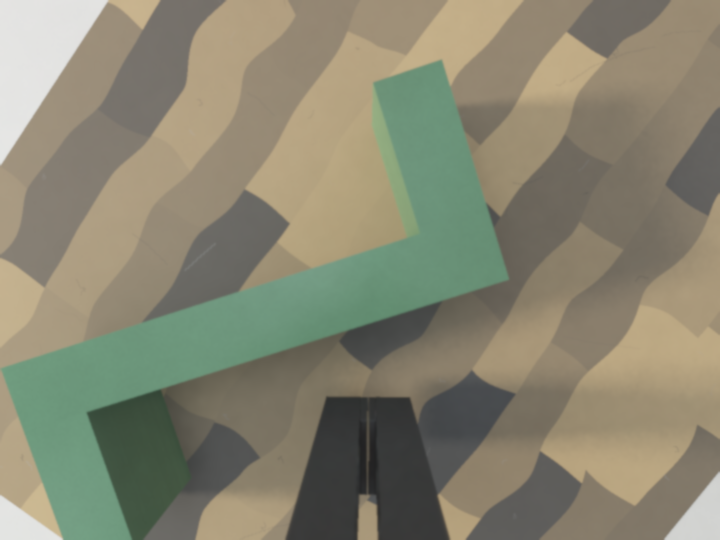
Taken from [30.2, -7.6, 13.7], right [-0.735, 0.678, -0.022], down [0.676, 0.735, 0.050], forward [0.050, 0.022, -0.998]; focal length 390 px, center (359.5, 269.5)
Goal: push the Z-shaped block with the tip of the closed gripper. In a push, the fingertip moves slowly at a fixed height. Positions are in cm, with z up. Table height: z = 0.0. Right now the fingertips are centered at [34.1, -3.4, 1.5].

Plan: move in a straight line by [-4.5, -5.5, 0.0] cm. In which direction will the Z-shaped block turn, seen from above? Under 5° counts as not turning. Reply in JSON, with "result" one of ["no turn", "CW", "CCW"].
{"result": "CCW"}

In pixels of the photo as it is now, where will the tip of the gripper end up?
[354, 206]

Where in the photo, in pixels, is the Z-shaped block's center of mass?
[266, 314]

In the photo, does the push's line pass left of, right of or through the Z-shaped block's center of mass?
Right of it
